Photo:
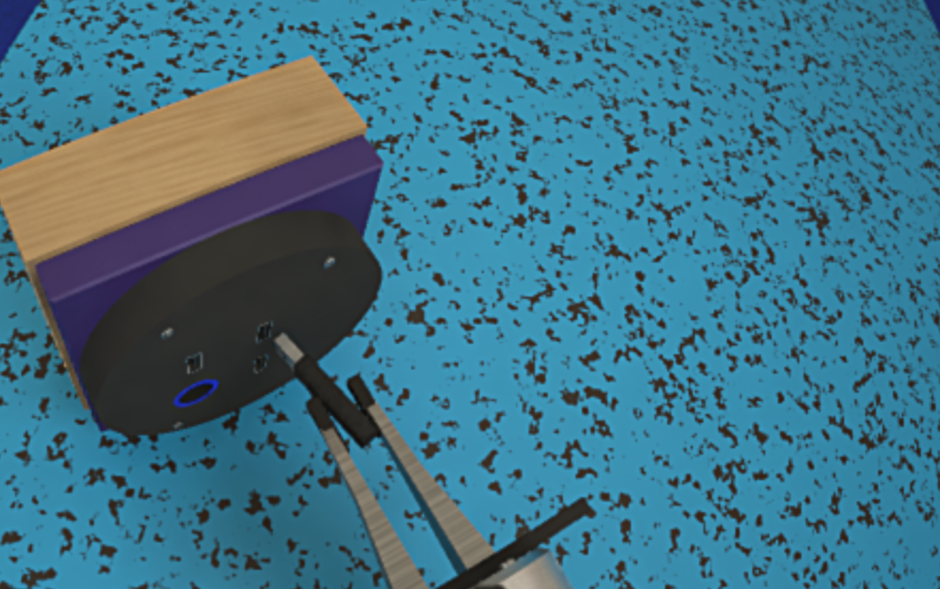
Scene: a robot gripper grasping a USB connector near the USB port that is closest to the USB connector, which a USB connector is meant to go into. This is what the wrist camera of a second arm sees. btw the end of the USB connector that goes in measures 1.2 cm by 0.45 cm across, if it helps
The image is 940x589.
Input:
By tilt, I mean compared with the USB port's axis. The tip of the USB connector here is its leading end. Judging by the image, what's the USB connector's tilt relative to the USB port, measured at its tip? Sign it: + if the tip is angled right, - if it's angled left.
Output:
-12.0°

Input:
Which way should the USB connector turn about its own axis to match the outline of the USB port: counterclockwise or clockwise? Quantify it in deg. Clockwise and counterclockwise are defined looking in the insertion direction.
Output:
Can't tell exactly from this view: somewhere between 37.0 deg clockwise and 6.0 deg clockwise. I'd look again from closer, or from another side.

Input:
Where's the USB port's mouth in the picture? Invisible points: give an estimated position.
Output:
(264, 332)

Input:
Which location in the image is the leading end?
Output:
(279, 341)

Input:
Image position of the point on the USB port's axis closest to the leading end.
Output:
(271, 345)

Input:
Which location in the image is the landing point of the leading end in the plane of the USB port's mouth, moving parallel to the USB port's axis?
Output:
(271, 328)

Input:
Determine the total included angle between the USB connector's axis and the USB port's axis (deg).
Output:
12.4 deg

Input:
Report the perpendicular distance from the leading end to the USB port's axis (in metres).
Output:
0.003 m
